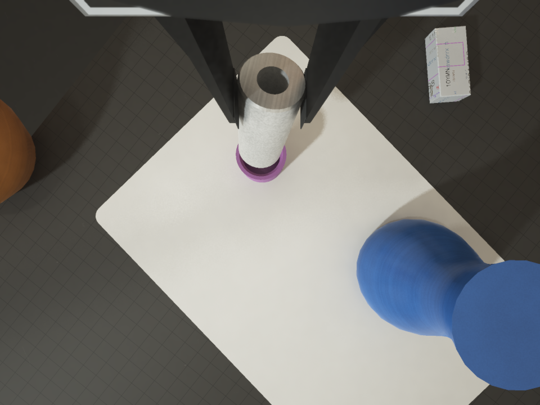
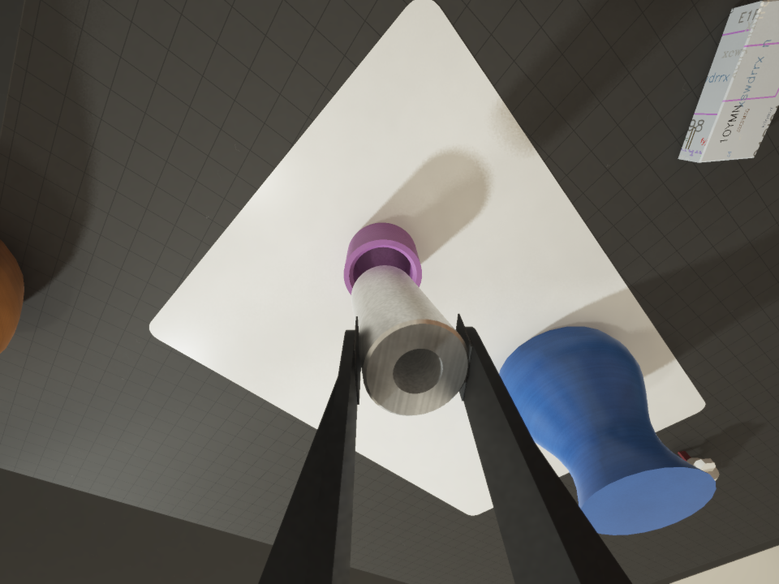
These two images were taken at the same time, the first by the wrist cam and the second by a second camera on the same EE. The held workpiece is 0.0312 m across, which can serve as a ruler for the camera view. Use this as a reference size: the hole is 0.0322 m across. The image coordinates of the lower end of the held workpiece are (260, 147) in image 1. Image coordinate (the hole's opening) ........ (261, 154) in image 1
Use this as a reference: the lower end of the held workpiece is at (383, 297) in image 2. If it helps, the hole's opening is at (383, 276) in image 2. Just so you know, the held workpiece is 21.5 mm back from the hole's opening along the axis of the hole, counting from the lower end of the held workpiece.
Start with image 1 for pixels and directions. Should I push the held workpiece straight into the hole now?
No. Swing the held workpiece's rear end 7° left and 13° toward the bottom of the picture, pivoting on its leading end. Then guide it straight in.
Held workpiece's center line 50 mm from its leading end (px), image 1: (268, 103)
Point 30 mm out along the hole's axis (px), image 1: (259, 145)
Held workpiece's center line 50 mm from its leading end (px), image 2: (406, 345)
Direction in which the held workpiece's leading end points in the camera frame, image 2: [-0.15, -0.30, 0.94]
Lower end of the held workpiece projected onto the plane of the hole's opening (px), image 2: (383, 276)
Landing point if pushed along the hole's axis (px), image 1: (261, 154)
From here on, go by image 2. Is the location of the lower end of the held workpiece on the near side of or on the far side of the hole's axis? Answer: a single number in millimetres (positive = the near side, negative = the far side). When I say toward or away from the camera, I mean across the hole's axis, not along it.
0.3
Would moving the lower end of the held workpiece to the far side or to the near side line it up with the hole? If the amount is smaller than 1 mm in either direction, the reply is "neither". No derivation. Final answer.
neither
